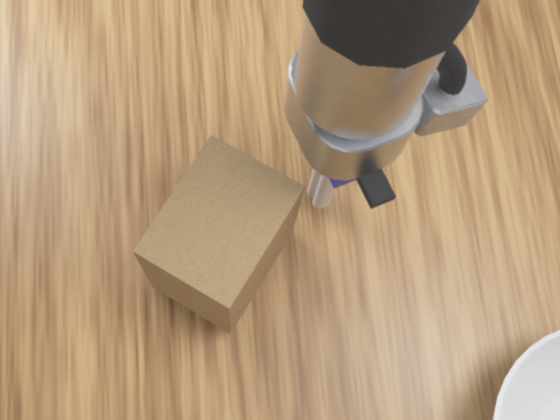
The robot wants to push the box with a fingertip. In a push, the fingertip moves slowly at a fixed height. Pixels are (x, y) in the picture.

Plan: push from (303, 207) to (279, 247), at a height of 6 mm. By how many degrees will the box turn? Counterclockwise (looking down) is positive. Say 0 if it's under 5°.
-18
